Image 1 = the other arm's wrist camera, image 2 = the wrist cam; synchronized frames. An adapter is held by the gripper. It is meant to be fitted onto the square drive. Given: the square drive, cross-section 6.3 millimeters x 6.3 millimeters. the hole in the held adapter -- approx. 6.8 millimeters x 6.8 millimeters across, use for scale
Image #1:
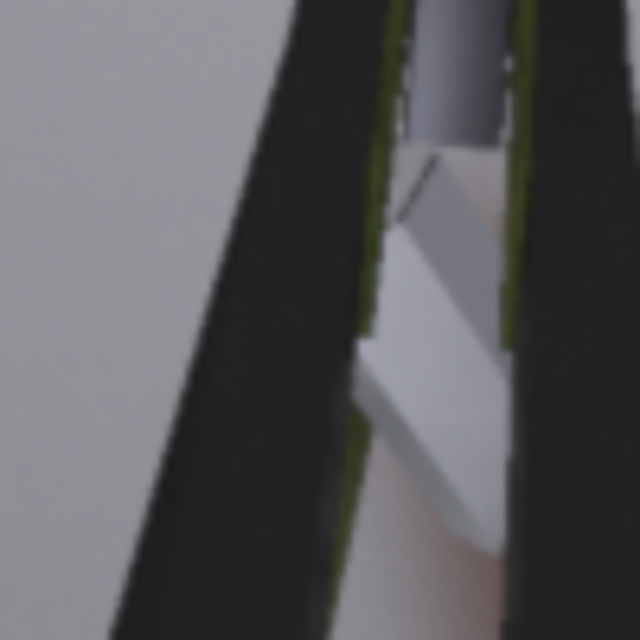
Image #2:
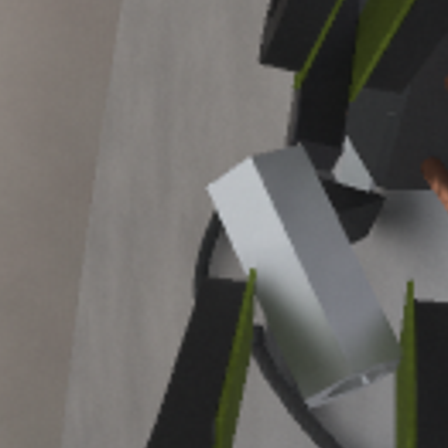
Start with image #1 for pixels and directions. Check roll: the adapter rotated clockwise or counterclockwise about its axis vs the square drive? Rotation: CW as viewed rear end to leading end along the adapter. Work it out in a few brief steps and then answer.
Across its leading end, its midline runs from [253, 242] to [432, 153]
Matched to the square drive, that would run from [254, 233] to [432, 162]
So it's rolled about 10° clockwise
Answer: Clockwise
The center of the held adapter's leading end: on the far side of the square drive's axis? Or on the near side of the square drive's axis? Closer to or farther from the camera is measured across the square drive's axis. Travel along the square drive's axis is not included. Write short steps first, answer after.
Image #1: leading end at [342, 198], square drive at [453, 121]
Image #2: leading end at [257, 173], square drive at [312, 155]
Let g be the gap along the axis, d the offset away from image #1's camera, and s the offset to the right in image #1
s ≈ -6.7 mm
In image #1 it looks 5.7 mm out along the axis: 0.86 g - 0.51 d - 0.01 s = 5.7
In image #2 it looks 2.9 mm out along the axis: 0.88 g + 0.47 d + 0.09 s = 2.9
Solving: g = 5.2 mm, d = -2.3 mm
Answer: Near side
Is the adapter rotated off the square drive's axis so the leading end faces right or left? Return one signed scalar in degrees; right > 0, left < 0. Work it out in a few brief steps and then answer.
Leading end at [342, 198]
20 mm back along its center line: [487, 414]
If it were straight, that would be at [328, 436]
The difference has a component of 156.5 px right
At about 14.91 px/mm, that's 156.5 / 14.91 = 10.5 mm
Its rear end leans asin(10.5 / 20) = 32° that way, so its leading end points left
Answer: -32
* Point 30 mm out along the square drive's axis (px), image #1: [425, 476]
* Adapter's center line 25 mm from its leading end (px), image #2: [347, 362]
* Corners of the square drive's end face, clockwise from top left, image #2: [293, 138], [344, 149], [331, 172], [282, 161]
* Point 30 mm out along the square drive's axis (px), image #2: [283, 386]
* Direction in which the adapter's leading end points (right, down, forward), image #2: [-0.43, -0.80, 0.41]
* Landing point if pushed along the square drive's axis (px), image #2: [263, 135]
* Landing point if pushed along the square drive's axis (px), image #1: [346, 130]
